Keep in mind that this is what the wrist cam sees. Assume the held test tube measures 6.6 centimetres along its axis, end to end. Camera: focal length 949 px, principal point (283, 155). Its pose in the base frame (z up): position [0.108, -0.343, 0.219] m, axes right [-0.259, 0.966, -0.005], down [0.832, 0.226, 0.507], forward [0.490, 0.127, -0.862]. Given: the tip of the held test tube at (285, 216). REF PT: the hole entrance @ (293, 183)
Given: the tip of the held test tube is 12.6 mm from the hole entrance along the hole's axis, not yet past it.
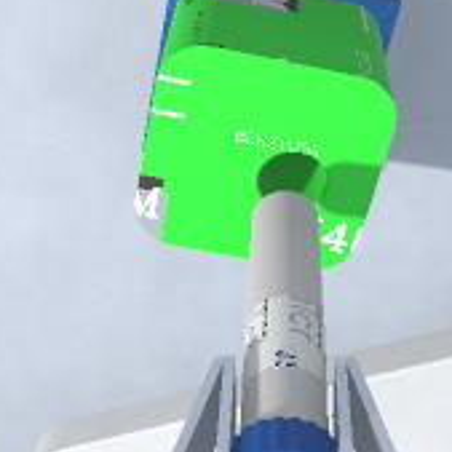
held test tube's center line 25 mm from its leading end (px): (285, 297)
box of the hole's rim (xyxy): [258, 153, 327, 212]
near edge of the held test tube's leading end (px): (285, 191)
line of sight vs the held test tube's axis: 34 deg
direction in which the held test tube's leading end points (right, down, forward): [0.01, -0.51, 0.86]
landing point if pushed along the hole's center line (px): (285, 181)
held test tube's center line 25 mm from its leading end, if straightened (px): (285, 297)
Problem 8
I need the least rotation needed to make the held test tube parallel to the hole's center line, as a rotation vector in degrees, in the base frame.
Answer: [0, 0, 0]
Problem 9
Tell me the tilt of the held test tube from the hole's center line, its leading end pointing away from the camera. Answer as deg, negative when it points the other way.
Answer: 0
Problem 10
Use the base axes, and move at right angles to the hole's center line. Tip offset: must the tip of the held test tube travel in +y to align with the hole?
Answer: yes
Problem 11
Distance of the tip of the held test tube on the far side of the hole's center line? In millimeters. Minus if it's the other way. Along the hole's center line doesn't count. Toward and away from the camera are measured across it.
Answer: -0.4
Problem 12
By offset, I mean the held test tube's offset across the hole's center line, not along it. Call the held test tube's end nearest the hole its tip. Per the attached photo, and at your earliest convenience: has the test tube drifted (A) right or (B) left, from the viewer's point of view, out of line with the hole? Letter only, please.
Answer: B
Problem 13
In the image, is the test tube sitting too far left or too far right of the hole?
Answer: Left
